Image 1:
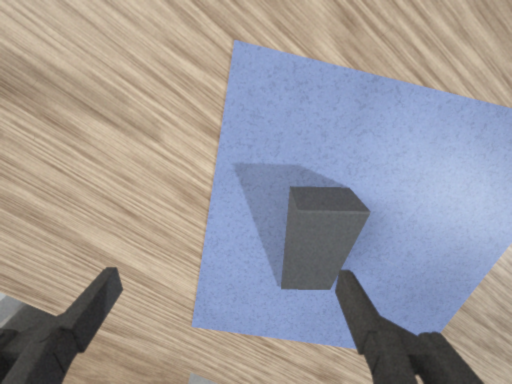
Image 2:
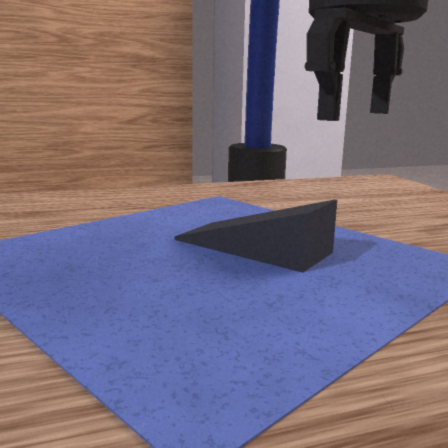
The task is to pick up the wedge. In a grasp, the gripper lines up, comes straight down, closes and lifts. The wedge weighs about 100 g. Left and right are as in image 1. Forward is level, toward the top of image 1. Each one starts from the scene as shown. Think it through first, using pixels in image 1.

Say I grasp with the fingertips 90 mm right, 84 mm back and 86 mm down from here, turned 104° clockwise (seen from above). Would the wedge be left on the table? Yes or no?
Open fingertips: [320, 314] and [363, 235]
Their height above the table: 8 mm
Way in: clear.
The fingers overlap it by 2 mm from their tips.
They meet a corner or a slope.
That's too steep for friction to hold.
Answer: Yes

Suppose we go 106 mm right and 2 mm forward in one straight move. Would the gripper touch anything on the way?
Path of the gripper's tip: [229, 279] to [462, 274]
Height above the table: 94 mm to 94 mm
Nothing is in the way.
Answer: No.

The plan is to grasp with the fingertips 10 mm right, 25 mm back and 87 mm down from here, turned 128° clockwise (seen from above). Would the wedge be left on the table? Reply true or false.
Open fingertips: [218, 260] and [293, 181]
Their height above the table: 6 mm
Way in: clear.
The fingers overlap it by 33 mm from their tips.
They only catch its edge, so the first finger pushes it aside.
Answer: true

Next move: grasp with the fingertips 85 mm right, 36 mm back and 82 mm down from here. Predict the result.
Open fingertips: [284, 236] and [402, 238]
Their height above the table: 11 mm
Way in: clear.
The fingers overlap it by 17 mm from their tips.
Width at the pads: 47 mm
Once gripped, the pads press on it head-on.
Weight: about 100 g
Center of mass: [317, 236], 2 mm horizontally from the middle of where it's gripped
The pads can hold that.
Answer: It's held firmly, and lifts cleanly.

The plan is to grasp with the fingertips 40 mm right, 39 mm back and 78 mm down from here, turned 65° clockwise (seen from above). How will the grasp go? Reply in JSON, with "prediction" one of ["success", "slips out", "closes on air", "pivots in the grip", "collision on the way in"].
Open fingertips: [267, 194] and [308, 285]
Their height above the table: 16 mm
Way in: clear.
The fingers overlap it by 14 mm from their tips.
They meet a corner or a slope.
That's too steep for friction to hold.
Answer: {"prediction": "slips out"}

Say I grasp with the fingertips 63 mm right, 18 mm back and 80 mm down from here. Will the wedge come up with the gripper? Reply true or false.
Open fingertips: [257, 219] and [381, 221]
Their height above the table: 14 mm
Way in: clear.
The fingers overlap it by 20 mm from their tips.
Width at the pads: 47 mm
Once gripped, the pads press on it head-on.
Weight: about 100 g
Center of mass: [317, 236], 16 mm horizontally from the middle of where it's gripped
The pads can hold that.
Answer: true
